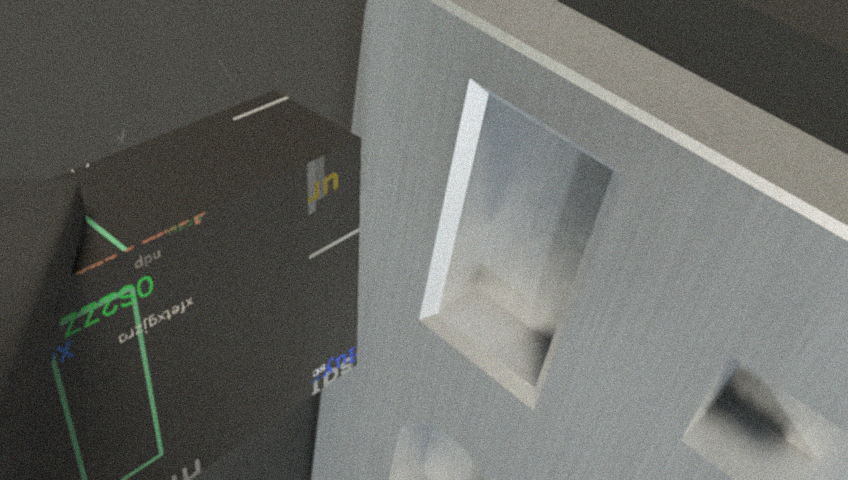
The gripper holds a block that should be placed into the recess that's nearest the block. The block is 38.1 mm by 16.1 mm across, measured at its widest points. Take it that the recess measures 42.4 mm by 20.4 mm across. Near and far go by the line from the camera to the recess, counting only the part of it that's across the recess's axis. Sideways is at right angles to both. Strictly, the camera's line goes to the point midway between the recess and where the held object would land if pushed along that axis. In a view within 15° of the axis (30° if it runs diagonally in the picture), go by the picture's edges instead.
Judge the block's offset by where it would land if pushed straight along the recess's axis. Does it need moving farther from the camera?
No.
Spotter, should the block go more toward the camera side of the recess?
Yes
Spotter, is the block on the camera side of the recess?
No
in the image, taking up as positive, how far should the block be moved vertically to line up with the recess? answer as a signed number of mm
-16.3 mm
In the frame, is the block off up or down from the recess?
up
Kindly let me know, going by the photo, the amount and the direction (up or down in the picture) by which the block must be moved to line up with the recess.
Down, 16.3 mm
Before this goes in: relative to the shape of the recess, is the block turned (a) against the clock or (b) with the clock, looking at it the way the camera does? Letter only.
a
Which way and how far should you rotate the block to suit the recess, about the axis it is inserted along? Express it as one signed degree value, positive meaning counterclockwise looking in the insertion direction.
-7°
